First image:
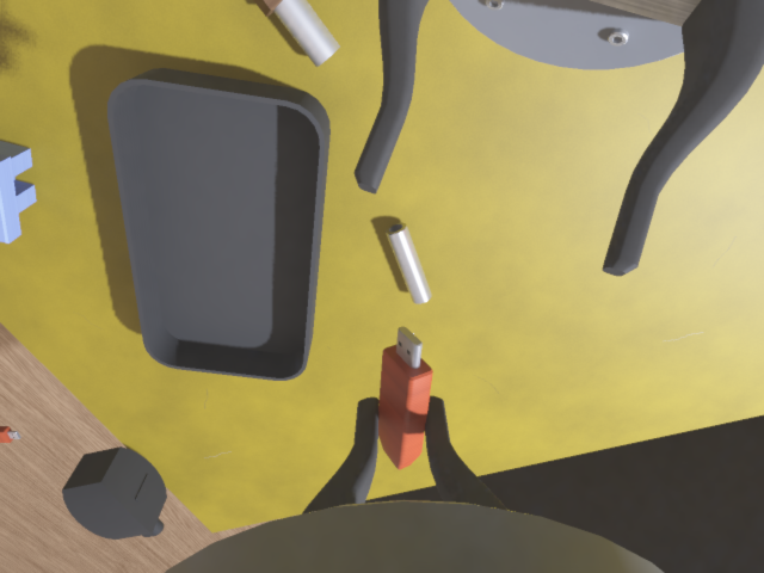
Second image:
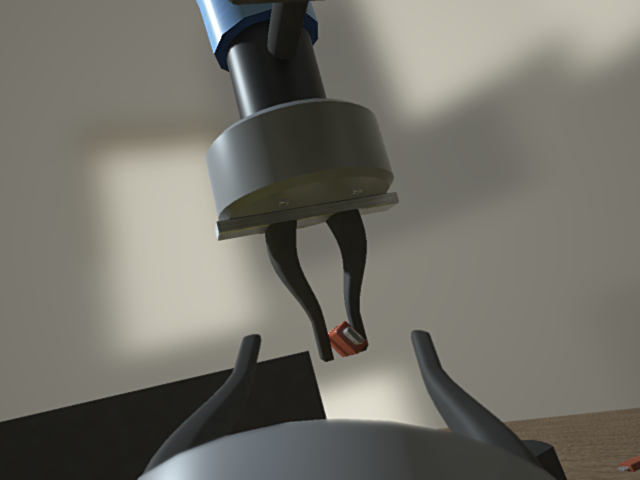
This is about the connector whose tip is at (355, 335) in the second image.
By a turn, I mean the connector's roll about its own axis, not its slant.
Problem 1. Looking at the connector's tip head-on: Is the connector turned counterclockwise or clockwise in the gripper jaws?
Counterclockwise
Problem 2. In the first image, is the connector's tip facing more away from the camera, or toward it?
Toward
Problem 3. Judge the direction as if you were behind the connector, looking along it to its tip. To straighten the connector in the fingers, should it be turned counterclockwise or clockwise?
Counterclockwise
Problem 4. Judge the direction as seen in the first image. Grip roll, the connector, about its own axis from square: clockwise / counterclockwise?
Counterclockwise
